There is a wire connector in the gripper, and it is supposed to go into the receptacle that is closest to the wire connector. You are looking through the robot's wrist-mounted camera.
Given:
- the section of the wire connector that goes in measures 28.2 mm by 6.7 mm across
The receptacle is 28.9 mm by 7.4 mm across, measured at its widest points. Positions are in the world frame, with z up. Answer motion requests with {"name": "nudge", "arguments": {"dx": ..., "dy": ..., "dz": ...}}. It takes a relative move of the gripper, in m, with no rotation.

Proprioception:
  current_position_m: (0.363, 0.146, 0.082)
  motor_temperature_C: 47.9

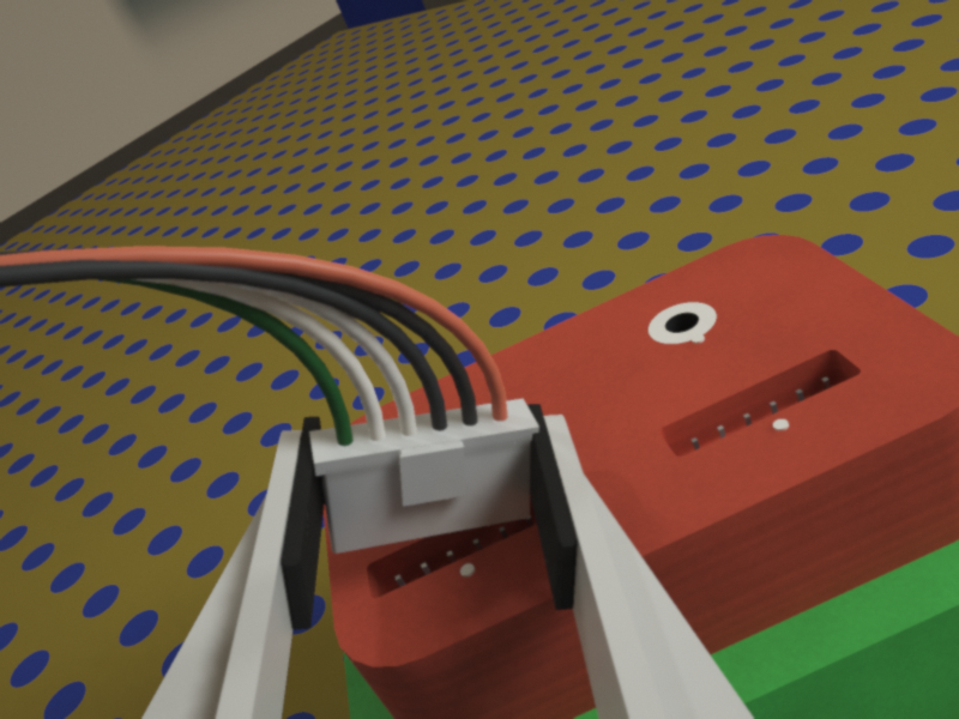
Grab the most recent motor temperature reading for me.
47.9 C

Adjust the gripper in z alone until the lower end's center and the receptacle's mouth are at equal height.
{"name": "nudge", "arguments": {"dx": 0.000, "dy": 0.000, "dz": -0.005}}
